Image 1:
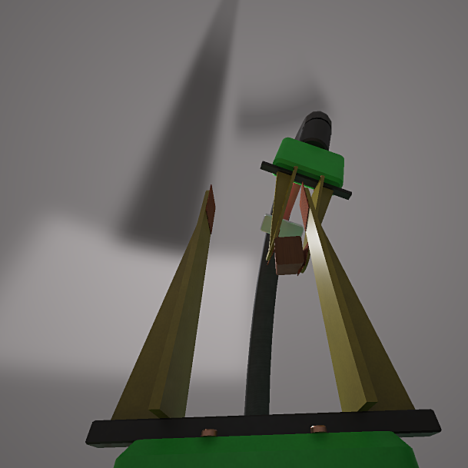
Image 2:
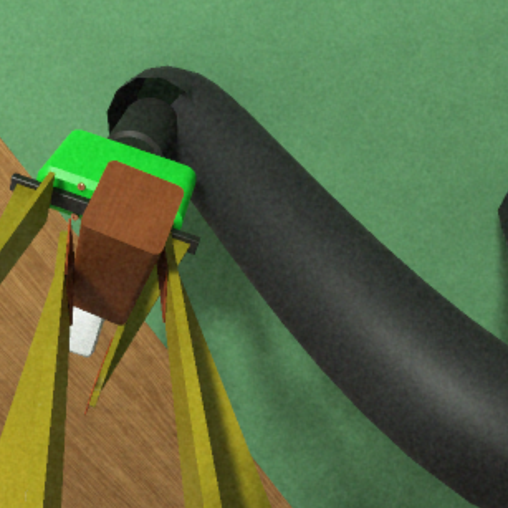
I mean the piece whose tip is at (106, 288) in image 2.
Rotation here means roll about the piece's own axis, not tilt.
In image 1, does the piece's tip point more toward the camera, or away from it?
Toward
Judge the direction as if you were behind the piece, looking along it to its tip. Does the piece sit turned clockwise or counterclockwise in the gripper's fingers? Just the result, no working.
Clockwise
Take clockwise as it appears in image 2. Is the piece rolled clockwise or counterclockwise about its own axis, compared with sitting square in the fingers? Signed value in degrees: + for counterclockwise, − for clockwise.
-22
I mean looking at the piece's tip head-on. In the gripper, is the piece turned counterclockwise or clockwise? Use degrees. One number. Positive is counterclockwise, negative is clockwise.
22
